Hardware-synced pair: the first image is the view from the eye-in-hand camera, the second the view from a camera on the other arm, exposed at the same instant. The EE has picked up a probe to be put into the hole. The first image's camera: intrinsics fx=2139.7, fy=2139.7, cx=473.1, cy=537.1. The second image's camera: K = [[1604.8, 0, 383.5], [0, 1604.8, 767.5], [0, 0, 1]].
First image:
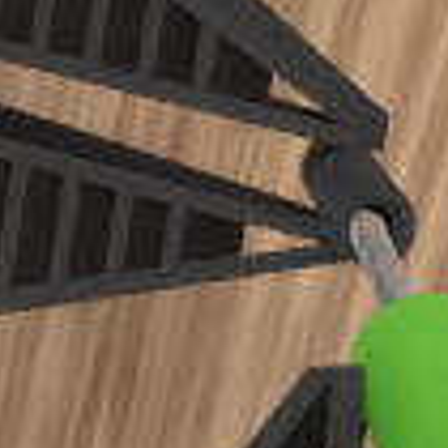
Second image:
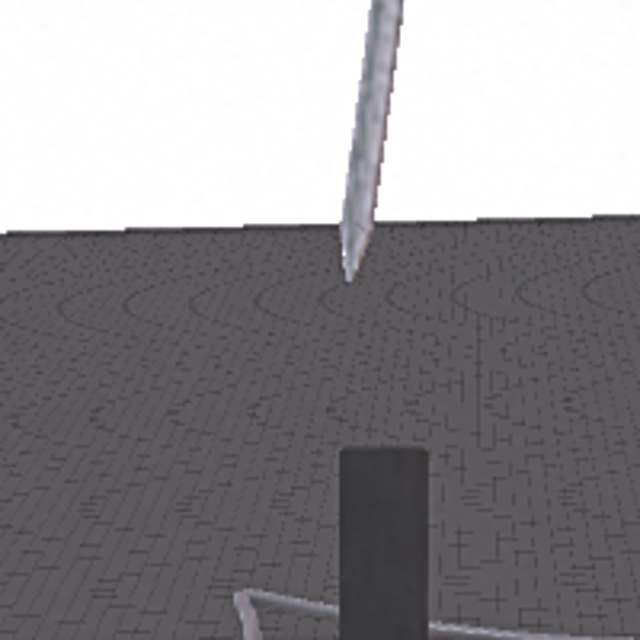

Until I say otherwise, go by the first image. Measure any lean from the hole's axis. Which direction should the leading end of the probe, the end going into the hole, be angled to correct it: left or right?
right
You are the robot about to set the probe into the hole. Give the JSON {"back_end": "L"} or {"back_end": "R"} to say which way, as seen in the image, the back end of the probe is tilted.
{"back_end": "R"}
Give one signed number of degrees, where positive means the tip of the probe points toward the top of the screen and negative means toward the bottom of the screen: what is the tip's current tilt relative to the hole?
9
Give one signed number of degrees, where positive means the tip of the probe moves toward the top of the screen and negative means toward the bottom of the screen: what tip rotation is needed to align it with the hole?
-9
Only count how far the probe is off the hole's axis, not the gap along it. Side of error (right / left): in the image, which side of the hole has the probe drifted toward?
Left
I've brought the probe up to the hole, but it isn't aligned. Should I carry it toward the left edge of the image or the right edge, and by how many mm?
The right edge, 2.7 mm
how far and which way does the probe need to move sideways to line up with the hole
2.7 mm right
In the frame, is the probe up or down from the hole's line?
It's up from the line in the frame.
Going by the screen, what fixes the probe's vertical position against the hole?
Bring it lower
